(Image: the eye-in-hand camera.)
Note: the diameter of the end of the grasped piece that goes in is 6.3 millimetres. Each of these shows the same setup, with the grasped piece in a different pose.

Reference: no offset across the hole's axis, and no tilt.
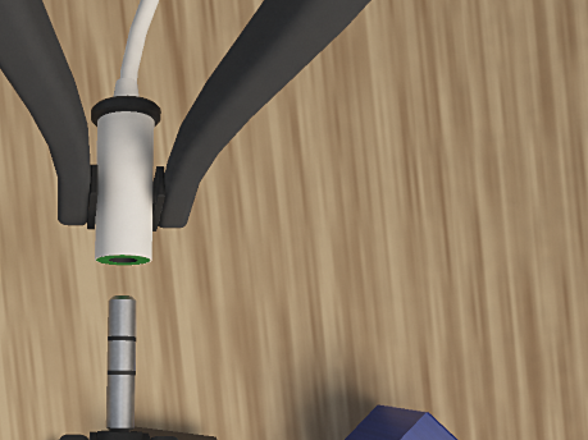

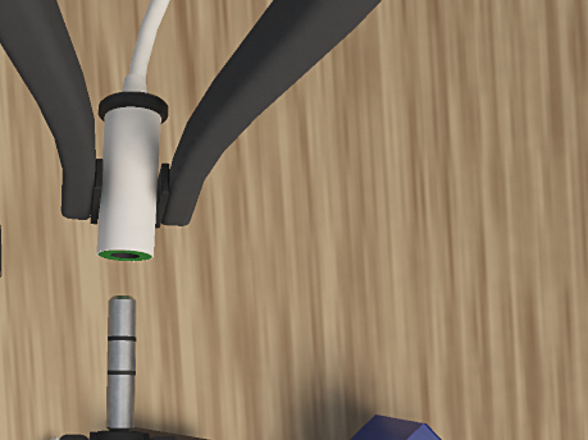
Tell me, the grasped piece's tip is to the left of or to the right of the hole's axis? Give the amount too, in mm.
0.0 mm
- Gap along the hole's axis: 9.2 mm

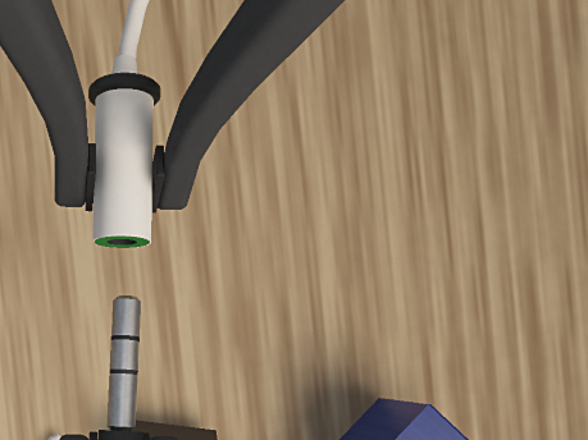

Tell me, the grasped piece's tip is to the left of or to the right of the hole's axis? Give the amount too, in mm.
Right, 1.4 mm
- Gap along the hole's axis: 11.2 mm

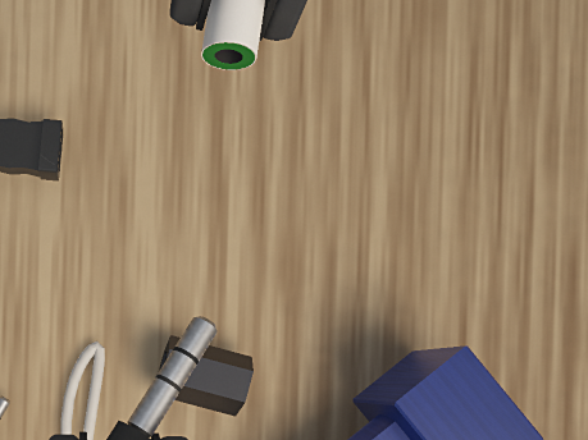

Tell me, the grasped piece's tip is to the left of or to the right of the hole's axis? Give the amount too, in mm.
Right, 4.2 mm
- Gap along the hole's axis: 61.8 mm

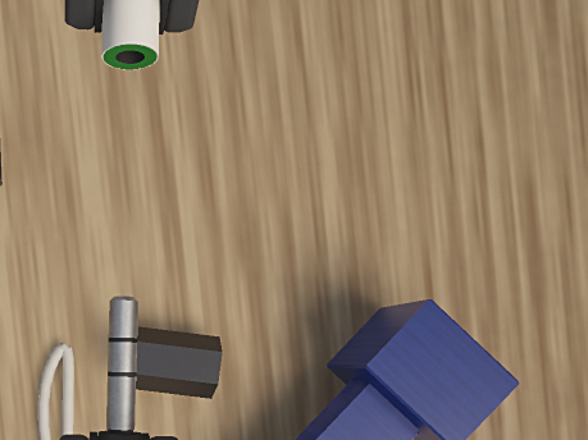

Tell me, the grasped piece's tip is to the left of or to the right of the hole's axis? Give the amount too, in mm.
Left, 0.4 mm
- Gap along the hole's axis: 54.2 mm
